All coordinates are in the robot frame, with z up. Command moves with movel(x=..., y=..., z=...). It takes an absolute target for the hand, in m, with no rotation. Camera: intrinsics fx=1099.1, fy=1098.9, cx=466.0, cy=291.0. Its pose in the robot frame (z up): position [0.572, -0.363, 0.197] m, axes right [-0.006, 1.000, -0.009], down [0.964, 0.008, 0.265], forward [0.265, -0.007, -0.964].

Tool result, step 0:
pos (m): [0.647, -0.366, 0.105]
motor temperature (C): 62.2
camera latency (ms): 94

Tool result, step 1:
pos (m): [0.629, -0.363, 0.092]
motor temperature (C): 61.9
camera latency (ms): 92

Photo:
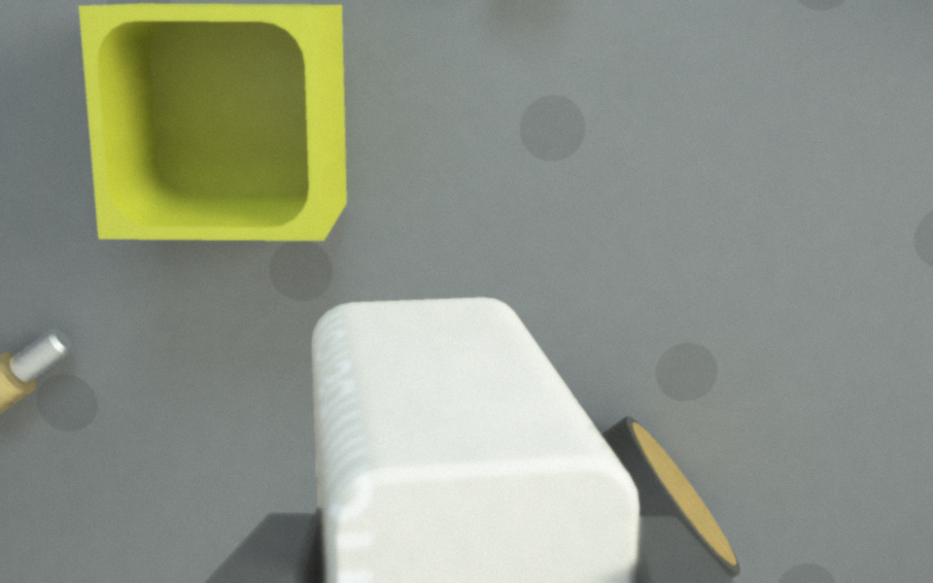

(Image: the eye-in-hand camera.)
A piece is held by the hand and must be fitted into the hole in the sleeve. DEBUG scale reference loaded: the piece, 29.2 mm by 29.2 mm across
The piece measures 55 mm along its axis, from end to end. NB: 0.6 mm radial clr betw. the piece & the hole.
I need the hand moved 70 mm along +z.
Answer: movel(x=0.629, y=-0.363, z=0.162)

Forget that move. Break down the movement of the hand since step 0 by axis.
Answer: [-0.018, 0.003, -0.013]

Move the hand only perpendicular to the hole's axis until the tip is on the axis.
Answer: movel(x=0.593, y=-0.395, z=0.092)
